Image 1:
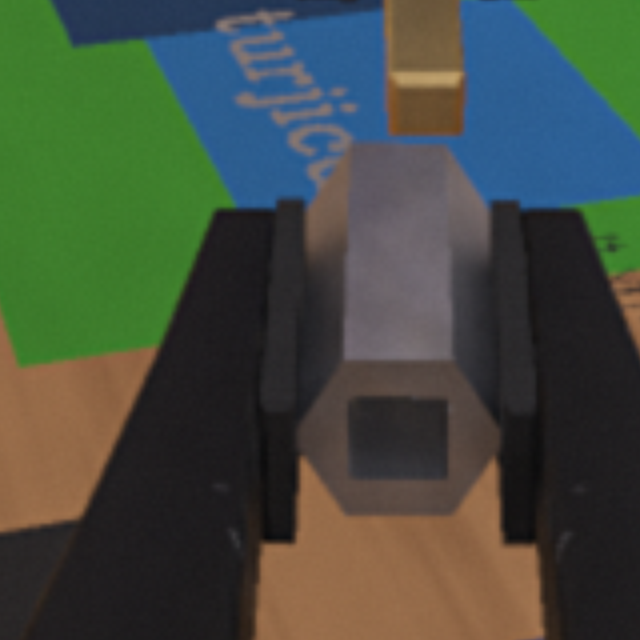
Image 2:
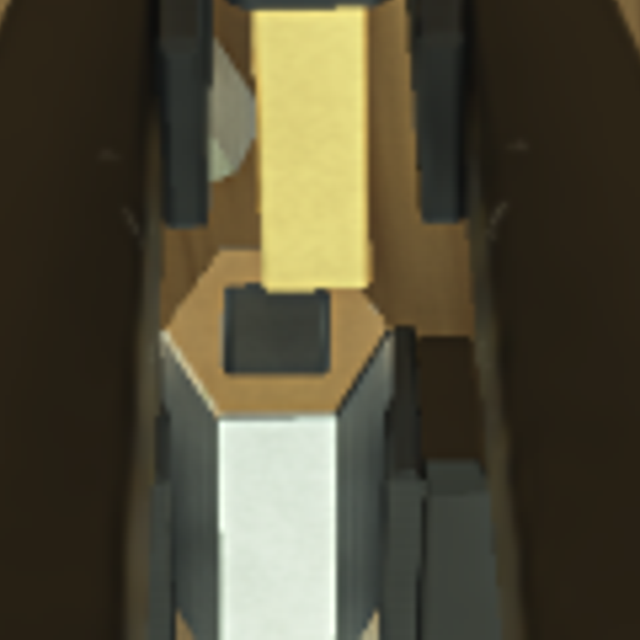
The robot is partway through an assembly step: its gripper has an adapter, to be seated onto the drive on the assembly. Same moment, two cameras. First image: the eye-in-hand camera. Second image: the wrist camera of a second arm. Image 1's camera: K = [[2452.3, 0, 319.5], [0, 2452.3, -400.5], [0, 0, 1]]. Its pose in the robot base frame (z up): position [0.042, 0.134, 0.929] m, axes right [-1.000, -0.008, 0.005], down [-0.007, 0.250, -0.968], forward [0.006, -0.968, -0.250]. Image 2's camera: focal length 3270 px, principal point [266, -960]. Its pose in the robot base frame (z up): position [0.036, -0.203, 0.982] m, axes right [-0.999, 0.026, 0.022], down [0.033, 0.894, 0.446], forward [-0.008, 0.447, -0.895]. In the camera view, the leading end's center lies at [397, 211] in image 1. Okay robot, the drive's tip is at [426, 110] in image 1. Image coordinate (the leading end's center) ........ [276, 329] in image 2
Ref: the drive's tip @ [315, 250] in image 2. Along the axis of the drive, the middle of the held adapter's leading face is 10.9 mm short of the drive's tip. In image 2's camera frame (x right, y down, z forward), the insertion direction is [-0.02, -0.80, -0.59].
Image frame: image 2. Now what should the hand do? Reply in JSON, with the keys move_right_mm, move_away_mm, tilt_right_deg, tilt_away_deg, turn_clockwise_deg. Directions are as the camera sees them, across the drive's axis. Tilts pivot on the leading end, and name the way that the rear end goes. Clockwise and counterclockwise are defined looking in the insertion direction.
{"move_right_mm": 2.5, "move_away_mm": -1.7, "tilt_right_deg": 1, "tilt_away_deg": 5, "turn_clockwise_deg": 0}
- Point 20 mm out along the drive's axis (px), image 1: [434, 272]
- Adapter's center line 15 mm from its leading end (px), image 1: [398, 328]
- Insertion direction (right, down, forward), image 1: [0.01, -0.41, 0.91]
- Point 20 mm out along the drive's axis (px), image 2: [319, 433]
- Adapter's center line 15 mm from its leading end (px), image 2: [277, 479]
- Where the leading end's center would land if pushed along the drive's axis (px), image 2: [272, 226]
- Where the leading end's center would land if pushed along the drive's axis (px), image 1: [395, 126]
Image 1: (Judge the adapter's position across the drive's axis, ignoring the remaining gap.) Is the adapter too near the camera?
No
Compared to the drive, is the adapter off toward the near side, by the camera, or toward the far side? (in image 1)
Toward the far side, 1.5 mm.
